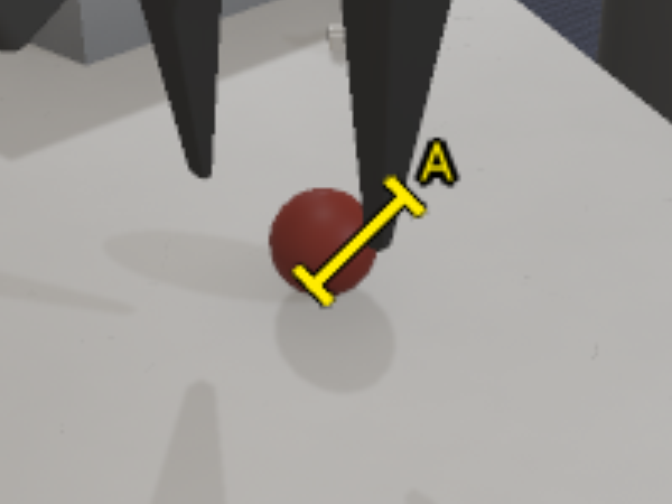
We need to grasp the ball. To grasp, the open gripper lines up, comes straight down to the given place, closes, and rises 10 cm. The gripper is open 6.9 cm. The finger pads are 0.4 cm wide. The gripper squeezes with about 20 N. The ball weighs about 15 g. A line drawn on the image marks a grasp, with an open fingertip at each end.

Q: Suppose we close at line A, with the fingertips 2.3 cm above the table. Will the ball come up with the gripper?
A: No
